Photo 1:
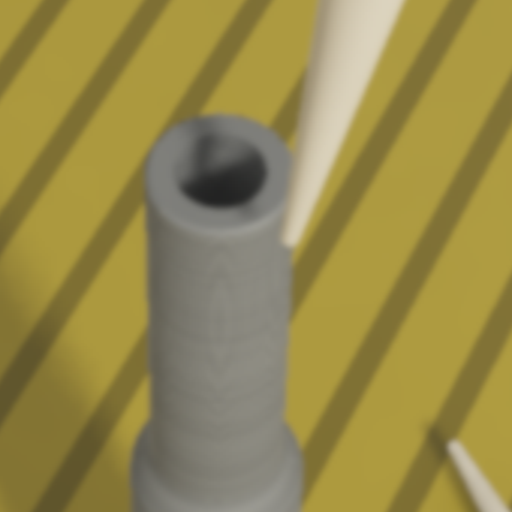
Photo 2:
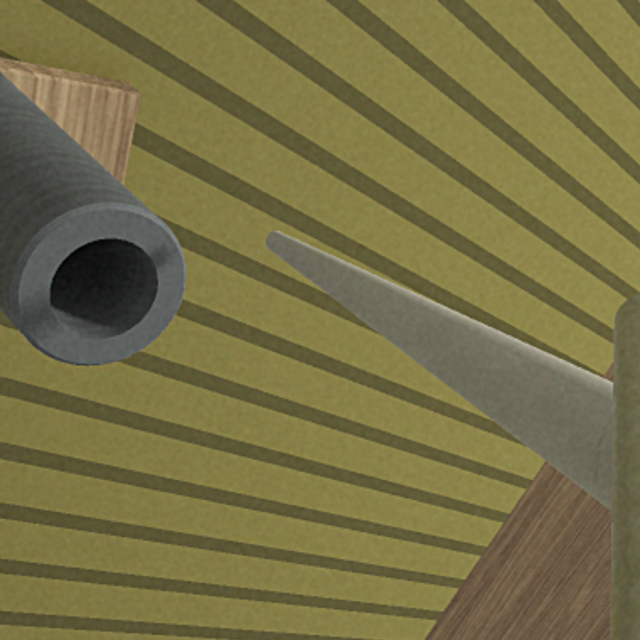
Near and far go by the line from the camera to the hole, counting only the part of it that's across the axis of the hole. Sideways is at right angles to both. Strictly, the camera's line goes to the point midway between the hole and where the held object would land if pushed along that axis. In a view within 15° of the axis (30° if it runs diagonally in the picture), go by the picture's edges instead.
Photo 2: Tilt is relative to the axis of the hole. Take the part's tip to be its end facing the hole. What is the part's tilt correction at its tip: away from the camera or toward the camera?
The tip needs 5° toward the camera.
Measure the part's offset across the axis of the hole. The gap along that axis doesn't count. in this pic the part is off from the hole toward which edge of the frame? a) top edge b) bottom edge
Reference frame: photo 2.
a
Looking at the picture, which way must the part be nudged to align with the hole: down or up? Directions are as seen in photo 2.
Down
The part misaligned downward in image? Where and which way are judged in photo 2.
No
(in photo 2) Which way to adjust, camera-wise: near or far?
Near.
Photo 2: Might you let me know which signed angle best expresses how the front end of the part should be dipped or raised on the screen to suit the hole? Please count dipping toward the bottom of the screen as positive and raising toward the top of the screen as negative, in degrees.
-6°
